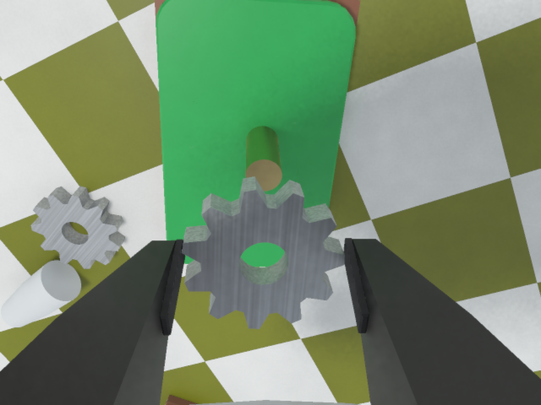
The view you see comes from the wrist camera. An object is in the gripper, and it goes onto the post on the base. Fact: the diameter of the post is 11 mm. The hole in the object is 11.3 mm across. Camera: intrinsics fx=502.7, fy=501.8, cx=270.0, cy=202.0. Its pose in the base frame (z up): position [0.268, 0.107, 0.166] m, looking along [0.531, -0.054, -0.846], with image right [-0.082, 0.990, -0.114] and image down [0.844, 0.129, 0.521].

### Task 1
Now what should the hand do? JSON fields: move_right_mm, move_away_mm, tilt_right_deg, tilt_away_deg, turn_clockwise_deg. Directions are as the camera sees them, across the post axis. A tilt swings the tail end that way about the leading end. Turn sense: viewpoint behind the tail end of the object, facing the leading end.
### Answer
{"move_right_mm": 1.3, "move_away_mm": 1.0, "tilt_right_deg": -3, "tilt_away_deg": 6, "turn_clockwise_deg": 0}
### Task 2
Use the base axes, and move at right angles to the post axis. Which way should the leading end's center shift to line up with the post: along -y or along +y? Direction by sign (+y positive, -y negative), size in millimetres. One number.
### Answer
+1.4
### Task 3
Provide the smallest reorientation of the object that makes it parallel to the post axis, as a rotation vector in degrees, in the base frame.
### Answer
[2, 7, -1]
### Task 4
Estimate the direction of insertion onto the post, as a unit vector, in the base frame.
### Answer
[0.00, -0.15, -0.99]
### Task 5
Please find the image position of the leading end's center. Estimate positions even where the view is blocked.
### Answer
x=261, y=247
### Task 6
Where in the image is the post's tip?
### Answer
x=263, y=175
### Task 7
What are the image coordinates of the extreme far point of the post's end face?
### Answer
x=264, y=191
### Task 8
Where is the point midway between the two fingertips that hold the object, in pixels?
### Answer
x=264, y=246
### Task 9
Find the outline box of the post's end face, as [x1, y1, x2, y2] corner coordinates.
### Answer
[245, 159, 281, 191]
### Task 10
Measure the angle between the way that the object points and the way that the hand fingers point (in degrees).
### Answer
10
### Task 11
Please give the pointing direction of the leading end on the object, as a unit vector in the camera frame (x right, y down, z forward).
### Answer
[-0.08, -0.43, 0.90]
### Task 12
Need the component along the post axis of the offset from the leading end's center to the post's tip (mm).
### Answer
37.2
